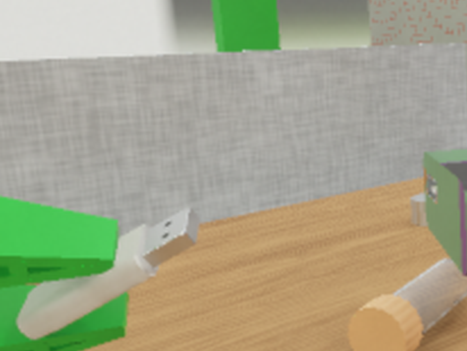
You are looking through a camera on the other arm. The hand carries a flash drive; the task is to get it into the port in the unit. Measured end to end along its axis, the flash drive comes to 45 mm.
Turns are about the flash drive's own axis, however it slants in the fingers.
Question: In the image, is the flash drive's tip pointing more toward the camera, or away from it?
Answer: toward
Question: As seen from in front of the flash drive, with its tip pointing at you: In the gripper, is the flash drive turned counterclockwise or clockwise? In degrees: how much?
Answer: clockwise, 14°
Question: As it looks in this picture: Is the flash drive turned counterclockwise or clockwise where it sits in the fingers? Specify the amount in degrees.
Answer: clockwise, 14°
